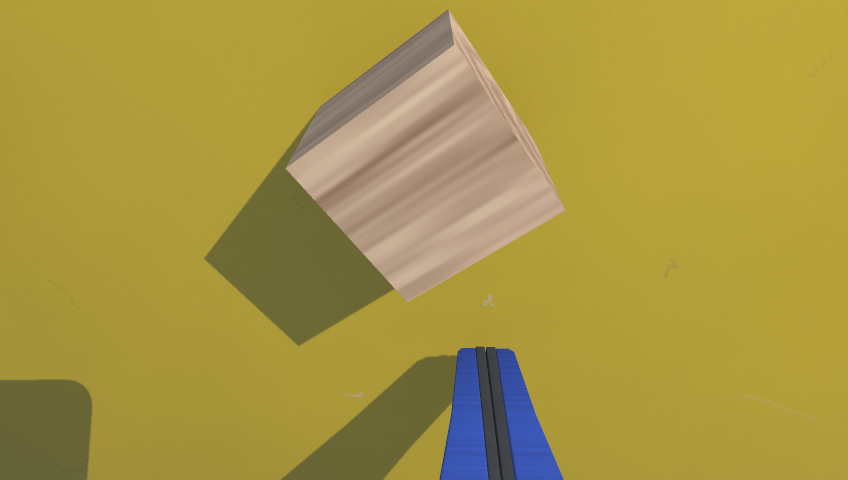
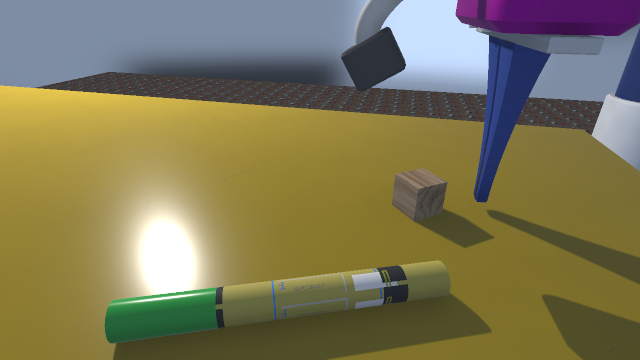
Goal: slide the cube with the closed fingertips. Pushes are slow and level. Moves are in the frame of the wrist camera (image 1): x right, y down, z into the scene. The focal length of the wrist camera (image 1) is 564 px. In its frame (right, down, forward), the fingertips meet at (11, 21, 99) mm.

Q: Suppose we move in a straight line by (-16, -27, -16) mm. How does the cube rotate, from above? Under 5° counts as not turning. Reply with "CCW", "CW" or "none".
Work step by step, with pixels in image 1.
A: The push goes from (484, 359) to (387, 201).
In image 1, it goes mostly up.
The center of mass is at (428, 152). Projected to the push's height, it's at (428, 138).
The push's line passes left of the center of mass.
Pushing up, left of the center of mass, turns it clockwise.
Answer: CW
